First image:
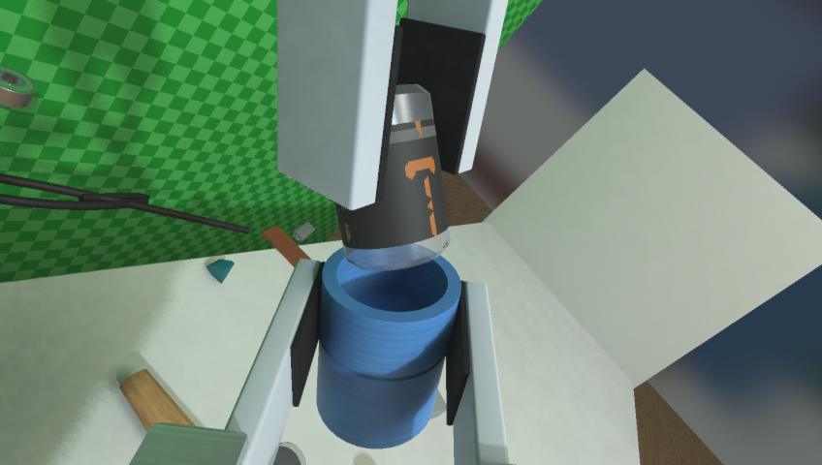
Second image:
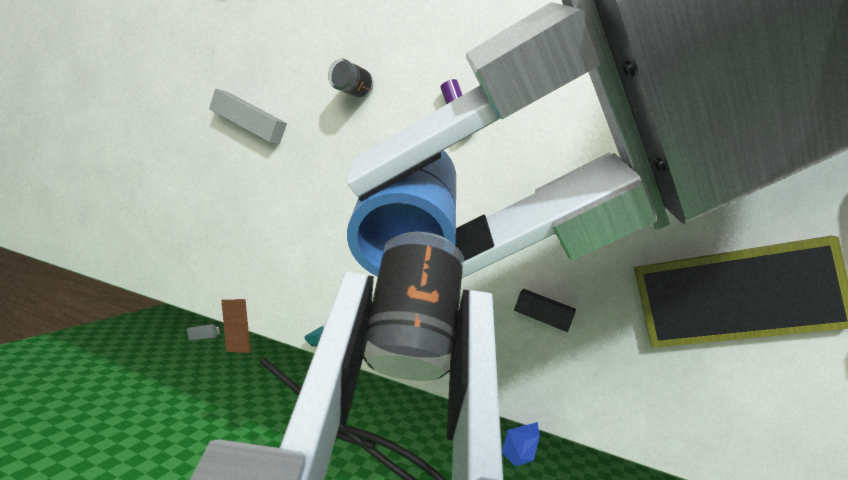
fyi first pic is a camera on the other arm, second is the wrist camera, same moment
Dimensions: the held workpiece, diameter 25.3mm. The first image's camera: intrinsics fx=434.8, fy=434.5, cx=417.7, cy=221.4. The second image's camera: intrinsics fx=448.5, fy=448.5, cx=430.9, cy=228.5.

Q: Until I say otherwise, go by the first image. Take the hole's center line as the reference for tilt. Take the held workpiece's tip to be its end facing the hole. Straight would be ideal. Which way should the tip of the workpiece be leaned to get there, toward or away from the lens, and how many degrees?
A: Away from the lens, 16°

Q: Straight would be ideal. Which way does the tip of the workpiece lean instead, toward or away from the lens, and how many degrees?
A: Toward the lens, 16°

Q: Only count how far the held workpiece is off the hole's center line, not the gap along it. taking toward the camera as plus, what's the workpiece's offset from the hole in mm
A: +11.2 mm

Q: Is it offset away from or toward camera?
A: Toward

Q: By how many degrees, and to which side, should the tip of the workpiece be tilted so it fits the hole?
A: 17° to the left

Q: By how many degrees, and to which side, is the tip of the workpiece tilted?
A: 17° to the right
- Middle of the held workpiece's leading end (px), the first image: [399, 255]
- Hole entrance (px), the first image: [393, 274]
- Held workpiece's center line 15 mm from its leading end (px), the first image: [389, 194]
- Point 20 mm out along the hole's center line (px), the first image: [402, 211]
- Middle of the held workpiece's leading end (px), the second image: [424, 250]
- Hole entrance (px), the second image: [400, 240]
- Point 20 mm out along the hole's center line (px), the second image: [393, 277]
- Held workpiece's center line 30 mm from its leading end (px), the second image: [409, 341]
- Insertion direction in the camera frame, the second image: [0.05, -0.55, 0.83]
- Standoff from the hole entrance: 13.9 mm
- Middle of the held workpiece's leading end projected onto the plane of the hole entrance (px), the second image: [427, 226]
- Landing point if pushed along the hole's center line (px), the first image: [392, 300]

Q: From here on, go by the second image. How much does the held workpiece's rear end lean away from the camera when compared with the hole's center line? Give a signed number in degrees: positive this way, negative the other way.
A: 23

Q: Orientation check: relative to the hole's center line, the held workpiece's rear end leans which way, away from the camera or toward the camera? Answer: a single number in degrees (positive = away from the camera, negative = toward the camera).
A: 23

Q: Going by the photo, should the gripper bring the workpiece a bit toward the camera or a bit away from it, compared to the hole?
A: A bit away from the camera, 7.7 mm.

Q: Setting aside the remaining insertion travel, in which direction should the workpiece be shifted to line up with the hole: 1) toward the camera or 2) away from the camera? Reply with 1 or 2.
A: 2
